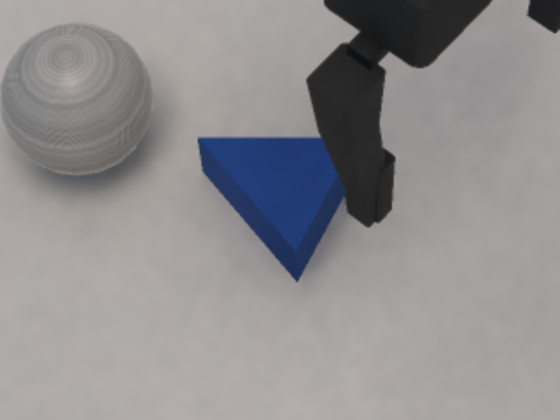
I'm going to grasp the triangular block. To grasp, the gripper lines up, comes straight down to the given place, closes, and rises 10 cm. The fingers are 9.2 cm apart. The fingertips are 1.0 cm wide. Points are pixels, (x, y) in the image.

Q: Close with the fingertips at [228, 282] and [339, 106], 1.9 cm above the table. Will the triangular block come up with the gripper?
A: Yes
